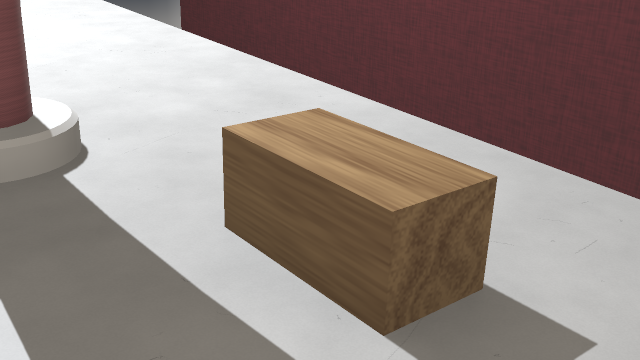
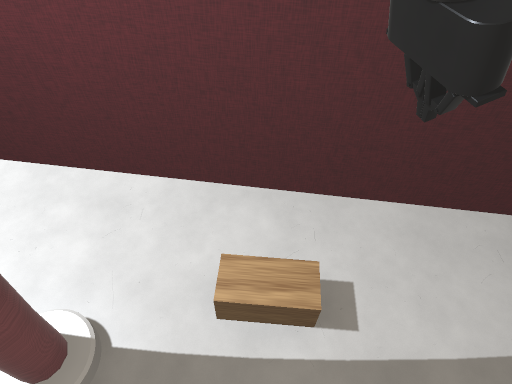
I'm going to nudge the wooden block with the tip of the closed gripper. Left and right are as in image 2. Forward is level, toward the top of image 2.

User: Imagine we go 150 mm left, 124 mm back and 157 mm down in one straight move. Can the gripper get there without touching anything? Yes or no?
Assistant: No
